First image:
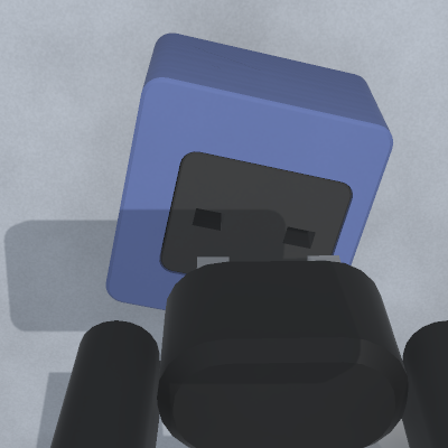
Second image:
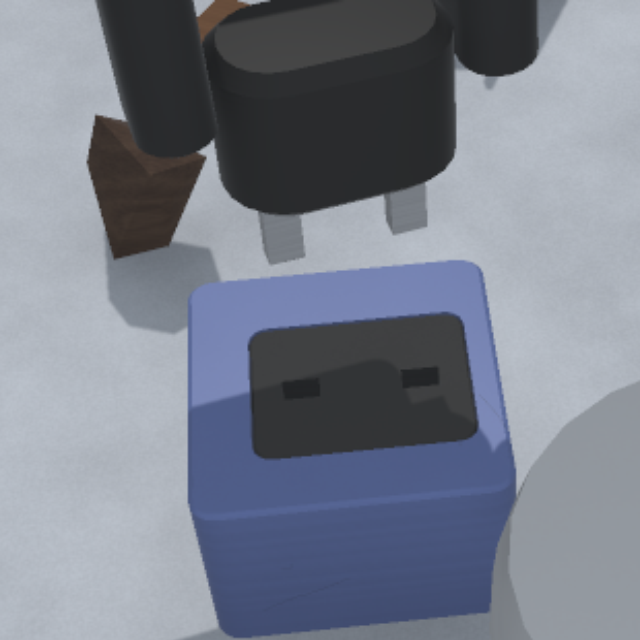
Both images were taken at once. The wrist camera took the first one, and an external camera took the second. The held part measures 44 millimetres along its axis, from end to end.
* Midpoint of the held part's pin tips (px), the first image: (267, 263)
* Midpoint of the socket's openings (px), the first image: (254, 228)
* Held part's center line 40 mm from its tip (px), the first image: (282, 394)
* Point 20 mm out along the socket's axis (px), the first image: (257, 273)
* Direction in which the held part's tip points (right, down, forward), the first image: [-0.02, -0.48, 0.88]
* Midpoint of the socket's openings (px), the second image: (360, 383)
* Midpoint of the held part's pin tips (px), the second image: (346, 240)
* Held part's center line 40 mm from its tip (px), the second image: (327, 45)
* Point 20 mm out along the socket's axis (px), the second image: (352, 304)
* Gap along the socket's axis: 28.0 mm
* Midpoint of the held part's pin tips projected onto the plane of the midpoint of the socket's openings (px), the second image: (358, 353)
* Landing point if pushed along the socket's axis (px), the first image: (262, 201)
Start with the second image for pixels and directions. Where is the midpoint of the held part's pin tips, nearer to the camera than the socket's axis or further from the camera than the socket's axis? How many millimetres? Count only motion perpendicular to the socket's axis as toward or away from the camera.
Further, 7.5 mm
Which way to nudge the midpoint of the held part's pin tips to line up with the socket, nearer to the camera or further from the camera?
Nearer
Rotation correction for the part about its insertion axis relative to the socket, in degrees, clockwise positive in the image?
+13.3
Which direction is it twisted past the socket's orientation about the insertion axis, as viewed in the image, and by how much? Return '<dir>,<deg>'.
counterclockwise,13.3
